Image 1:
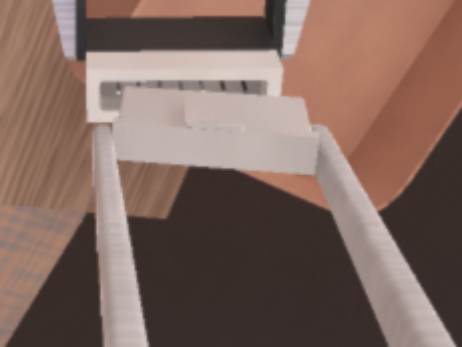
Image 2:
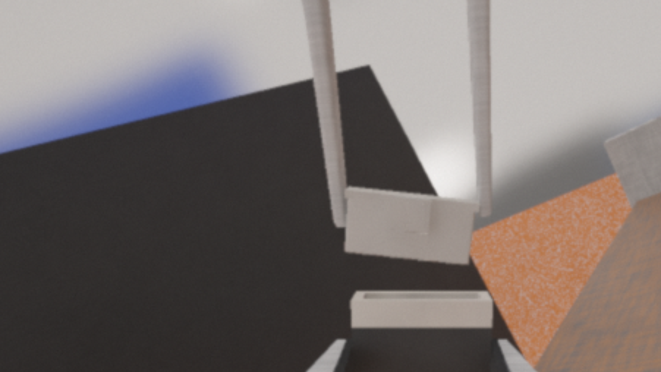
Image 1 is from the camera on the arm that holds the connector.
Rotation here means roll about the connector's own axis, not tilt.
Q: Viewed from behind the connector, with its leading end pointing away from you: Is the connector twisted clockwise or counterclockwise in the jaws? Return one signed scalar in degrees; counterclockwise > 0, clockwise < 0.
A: 0
